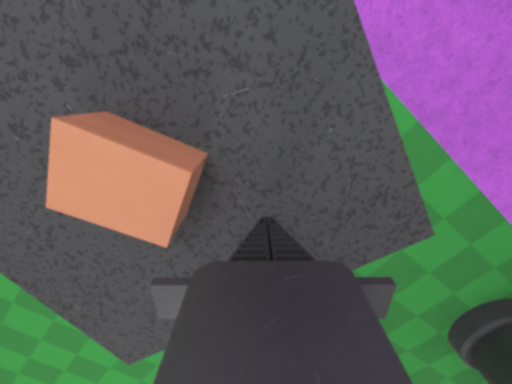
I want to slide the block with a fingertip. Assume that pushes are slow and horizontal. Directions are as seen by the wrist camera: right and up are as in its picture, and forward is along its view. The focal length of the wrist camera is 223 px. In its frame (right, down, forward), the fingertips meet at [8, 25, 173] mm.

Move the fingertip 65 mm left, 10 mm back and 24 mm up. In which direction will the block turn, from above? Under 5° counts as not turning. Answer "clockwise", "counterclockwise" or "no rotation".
no rotation
